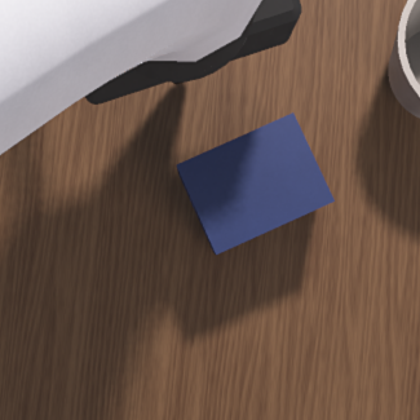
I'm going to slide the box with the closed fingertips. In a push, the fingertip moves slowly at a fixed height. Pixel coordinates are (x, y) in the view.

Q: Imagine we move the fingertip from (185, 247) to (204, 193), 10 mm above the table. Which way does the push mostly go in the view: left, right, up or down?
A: up

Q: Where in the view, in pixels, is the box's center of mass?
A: (251, 186)

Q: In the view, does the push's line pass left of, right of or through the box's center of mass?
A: Left of it

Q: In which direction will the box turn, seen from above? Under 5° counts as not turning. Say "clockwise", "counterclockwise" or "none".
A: clockwise
